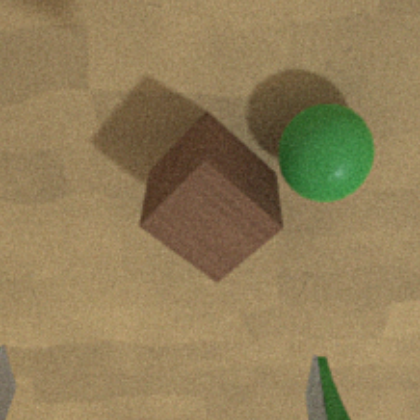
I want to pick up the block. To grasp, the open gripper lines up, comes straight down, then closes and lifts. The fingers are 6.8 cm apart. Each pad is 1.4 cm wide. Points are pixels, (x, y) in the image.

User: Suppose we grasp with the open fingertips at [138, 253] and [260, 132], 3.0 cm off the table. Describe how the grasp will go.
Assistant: It's held firmly, and lifts cleanly.
